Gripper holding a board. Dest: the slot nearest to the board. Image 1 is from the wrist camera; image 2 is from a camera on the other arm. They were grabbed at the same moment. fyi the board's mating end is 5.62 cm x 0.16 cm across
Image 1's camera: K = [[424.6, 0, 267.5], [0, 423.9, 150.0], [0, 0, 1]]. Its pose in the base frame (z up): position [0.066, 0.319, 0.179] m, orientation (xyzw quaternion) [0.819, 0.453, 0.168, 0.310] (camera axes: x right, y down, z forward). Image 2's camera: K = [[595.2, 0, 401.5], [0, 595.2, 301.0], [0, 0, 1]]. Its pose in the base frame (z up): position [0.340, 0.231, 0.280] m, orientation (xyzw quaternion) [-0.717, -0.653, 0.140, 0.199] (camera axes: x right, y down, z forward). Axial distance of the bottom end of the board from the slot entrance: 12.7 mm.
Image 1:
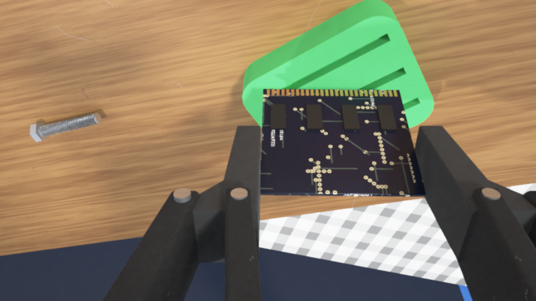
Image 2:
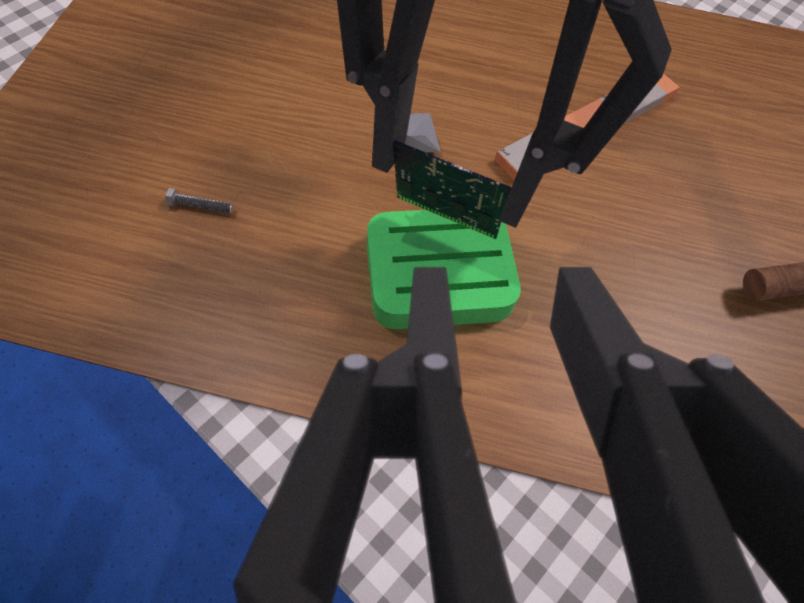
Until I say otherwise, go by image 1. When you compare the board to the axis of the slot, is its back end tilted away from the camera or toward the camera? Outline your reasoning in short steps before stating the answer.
If it were straight, the board would be seen about 34° from end-on
It's seen about 44° from end-on
Its back end leans 44 - 34 = 10° away from the camera, so its leading end points toward the camera
Answer: Away

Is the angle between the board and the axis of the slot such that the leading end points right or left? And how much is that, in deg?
Right, 3°

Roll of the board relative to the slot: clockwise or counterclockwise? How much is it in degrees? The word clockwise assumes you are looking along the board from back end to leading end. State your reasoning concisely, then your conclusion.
Across its leading end, its midline runs from [265, 89] to [396, 90]
Matched to the slot, that would run from [274, 114] to [394, 63]
So it's rolled about 32° clockwise
Answer: Clockwise, 32°

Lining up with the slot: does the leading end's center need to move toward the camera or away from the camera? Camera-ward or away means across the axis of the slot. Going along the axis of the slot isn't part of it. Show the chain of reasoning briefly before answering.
Image 1: leading end at [330, 90], slot at [325, 70]
Image 2: leading end at [446, 217], slot at [442, 227]
Let g be the gap along the axis, d the offset away from image 1's camera, and s the offset to the right in image 1
s ≈ 0.8 mm
In image 1 it looks 8.7 mm out along the axis: 0.52 g + 0.85 d = 8.7
In image 2 it looks 5.4 mm out along the axis: 0.59 g - 0.81 d - 0.01 s = 5.4
Solving: g = 12.6 mm, d = 2.5 mm
Answer: Toward
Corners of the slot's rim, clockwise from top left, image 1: [266, 96], [387, 33], [390, 40], [270, 102]
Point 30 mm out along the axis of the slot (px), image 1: [332, 110]
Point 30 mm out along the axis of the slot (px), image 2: [450, 192]
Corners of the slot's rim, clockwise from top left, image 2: [388, 227], [495, 221], [496, 227], [389, 233]
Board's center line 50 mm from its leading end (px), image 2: [451, 165]
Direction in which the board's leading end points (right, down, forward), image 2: [0.03, 0.32, 0.95]
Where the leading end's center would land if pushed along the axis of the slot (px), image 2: [443, 231]
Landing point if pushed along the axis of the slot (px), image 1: [327, 74]
